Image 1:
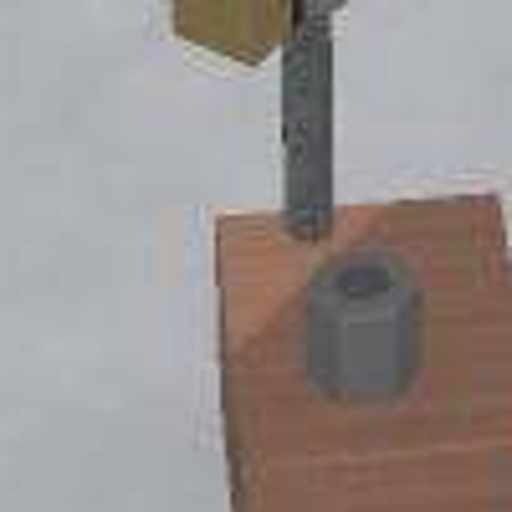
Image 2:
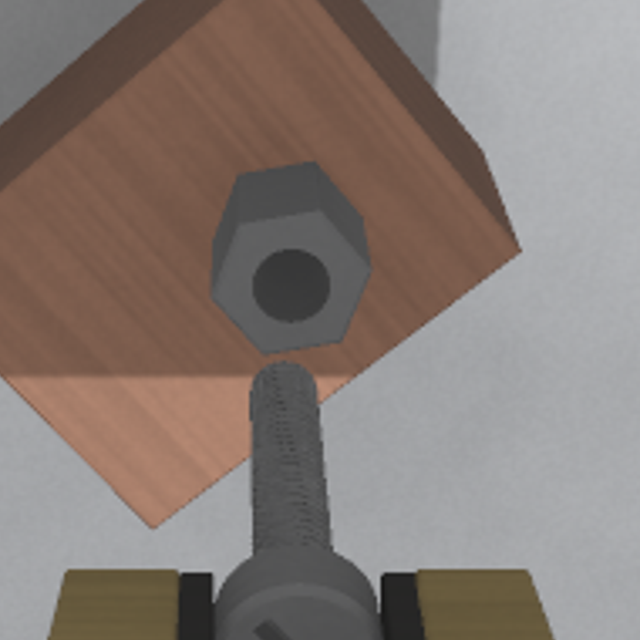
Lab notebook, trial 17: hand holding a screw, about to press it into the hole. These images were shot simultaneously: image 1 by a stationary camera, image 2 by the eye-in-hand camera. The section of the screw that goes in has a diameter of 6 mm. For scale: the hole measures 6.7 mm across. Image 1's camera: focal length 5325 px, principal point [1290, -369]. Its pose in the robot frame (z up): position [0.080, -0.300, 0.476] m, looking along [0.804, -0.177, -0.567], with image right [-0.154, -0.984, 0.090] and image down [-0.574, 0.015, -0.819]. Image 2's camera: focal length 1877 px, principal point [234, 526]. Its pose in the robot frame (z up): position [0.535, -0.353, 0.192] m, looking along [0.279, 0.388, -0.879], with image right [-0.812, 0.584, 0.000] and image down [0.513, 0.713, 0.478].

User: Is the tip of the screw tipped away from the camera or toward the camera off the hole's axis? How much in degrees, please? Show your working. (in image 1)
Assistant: If it were straight, the screw would be seen about 49° from end-on
It's seen about 49° from end-on
Its tail end leans 49 - 49 = 0°
Answer: 0 deg
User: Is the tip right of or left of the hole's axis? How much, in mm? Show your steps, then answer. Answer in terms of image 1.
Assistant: Tip at [309, 230], hole at [362, 282]
Gap along the axis ≈ 4.0 mm
Pushed straight in, it lands at [310, 254]
Its miss has a component of 52.0 px left
Scale that way ≈ 8.46 px/mm
Offset = 52.0 / 8.46 = 6.1 mm
Answer: left, 6.1 mm
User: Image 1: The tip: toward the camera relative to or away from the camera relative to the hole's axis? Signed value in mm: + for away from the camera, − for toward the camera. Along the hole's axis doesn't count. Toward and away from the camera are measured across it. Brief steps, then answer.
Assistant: Image 1: tip at [309, 230], hole at [362, 282]
Image 2: tip at [283, 390], hole at [291, 286]
Let g be the gap along the axis, d the offset away from image 1's camera, and s the offset to the right in image 1
s ≈ -6.1 mm
In image 1 it looks 6.4 mm out along the axis: 0.74 g + 0.67 d = 6.4
In image 2 it looks -1.3 mm across the axis (right is positive): -0.86 d - 0.51 s = -1.3
Solving: g = 4.0 mm, d = 5.1 mm
Answer: 5.1
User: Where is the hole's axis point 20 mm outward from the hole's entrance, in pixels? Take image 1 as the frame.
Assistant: [361, 154]
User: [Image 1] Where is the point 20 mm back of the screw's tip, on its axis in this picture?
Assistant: [307, 101]
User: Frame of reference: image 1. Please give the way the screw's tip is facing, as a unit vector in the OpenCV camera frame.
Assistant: [-0.09, 0.82, 0.57]
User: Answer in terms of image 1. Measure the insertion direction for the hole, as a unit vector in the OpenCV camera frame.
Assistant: [-0.09, 0.82, 0.57]
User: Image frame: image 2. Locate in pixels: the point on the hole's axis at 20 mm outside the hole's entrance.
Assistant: [298, 381]
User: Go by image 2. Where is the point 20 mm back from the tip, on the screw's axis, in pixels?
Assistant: [289, 499]
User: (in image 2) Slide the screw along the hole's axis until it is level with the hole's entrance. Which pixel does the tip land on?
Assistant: [282, 372]
